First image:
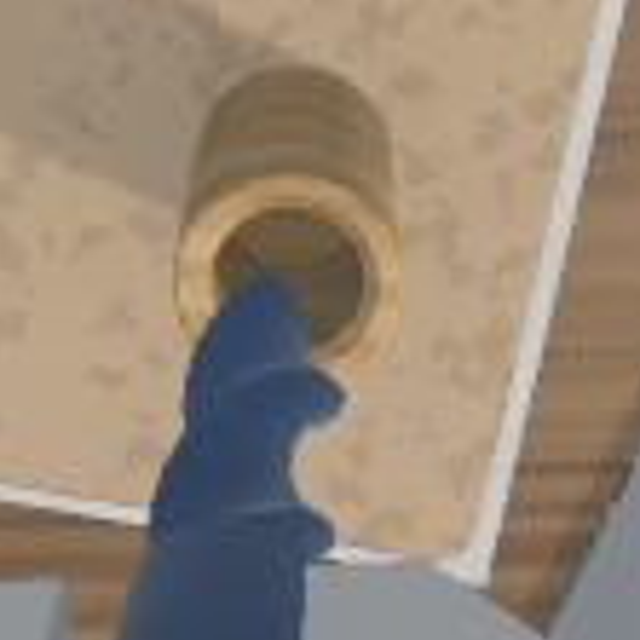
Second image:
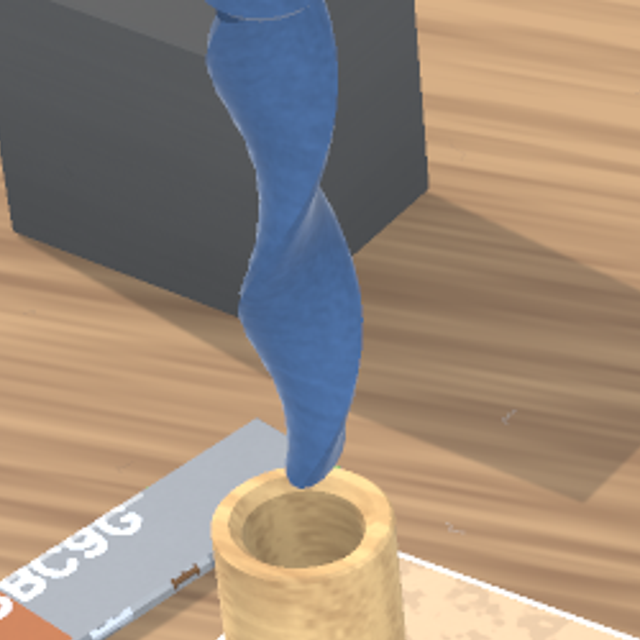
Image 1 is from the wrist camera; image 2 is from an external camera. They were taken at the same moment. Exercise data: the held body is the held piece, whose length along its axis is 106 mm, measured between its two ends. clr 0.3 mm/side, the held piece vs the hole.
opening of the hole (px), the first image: [286, 285]
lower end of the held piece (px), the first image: [272, 346]
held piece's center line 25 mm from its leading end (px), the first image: [257, 438]
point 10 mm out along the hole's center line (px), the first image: [284, 323]
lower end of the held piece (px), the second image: [315, 449]
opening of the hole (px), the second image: [302, 520]
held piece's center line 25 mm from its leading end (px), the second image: [294, 263]
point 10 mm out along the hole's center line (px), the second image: [294, 446]
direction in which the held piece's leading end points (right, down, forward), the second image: [-0.03, 0.67, 0.75]
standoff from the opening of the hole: 7.8 mm
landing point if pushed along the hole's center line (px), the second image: [322, 507]
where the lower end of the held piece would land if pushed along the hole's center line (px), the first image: [274, 316]
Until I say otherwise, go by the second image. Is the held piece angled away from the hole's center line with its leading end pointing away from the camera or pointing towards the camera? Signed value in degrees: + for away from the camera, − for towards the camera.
4
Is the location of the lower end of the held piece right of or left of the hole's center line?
right
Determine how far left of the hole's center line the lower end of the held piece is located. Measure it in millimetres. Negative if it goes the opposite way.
-2.2
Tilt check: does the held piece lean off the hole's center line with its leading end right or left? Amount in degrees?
0 degrees
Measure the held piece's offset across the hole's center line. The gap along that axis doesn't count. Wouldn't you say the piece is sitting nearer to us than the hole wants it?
No
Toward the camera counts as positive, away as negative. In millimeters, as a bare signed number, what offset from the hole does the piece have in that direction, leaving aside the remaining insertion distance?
-1.9
